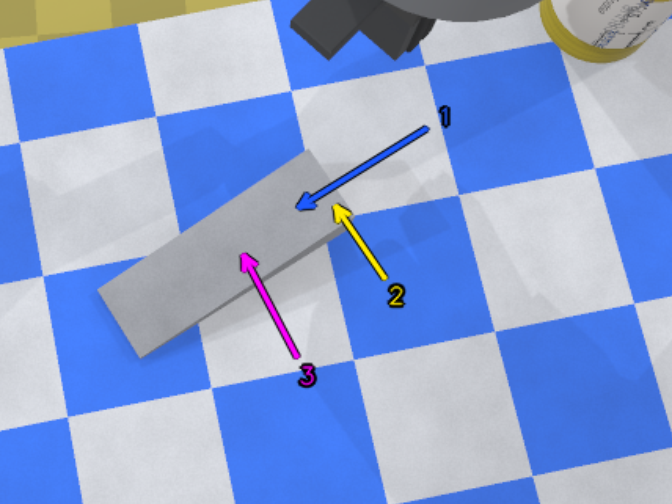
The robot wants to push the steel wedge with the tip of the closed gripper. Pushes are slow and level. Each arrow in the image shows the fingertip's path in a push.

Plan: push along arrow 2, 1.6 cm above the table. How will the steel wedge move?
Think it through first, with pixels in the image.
The push goes from (384, 277) to (336, 207).
In the image, it goes mostly up.
The center of mass is at (250, 239). Projected to the push's height, it's at (251, 234).
The push's line passes right of the center of mass.
Pushing up, right of the center of mass, turns it counterclockwise.
Answer: It slides, and turns counterclockwise by about 15° (seen from above).
